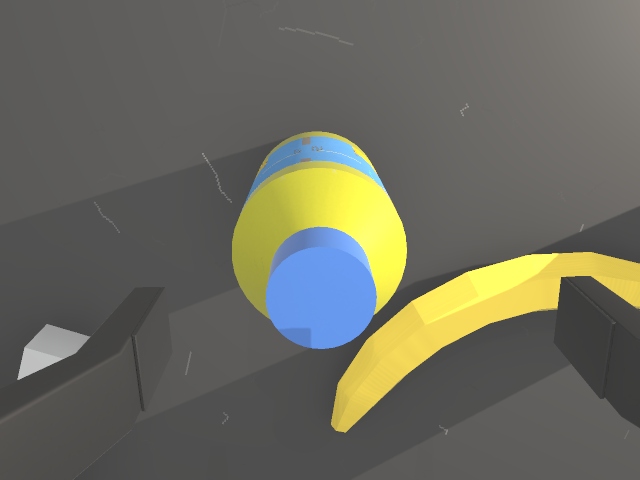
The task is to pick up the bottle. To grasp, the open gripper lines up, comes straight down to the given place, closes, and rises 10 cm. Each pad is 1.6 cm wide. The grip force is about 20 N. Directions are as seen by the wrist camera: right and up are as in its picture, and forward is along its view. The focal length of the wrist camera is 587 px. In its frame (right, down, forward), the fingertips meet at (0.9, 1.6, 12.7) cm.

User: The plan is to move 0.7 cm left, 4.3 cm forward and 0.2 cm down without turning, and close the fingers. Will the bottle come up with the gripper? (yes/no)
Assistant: yes
